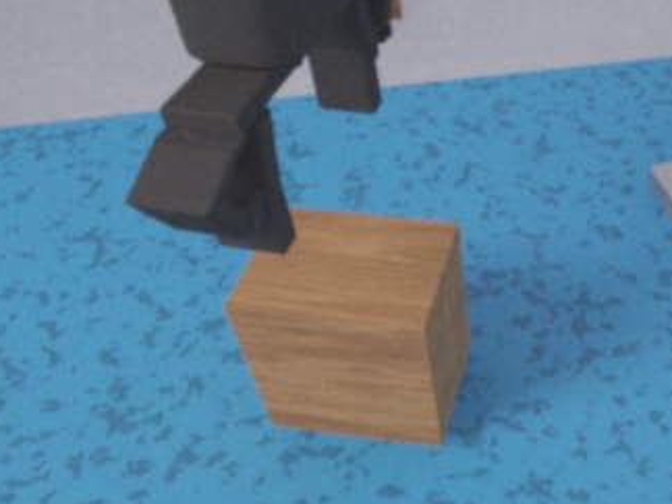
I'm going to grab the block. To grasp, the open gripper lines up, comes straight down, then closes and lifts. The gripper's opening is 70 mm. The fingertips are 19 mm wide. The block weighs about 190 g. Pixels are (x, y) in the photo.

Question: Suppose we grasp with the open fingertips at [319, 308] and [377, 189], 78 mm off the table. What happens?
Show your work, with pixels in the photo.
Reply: Way in: clear.
Between the pads: nothing. They close 6 mm short of it.
Answer: The fingers miss it, and close on air.
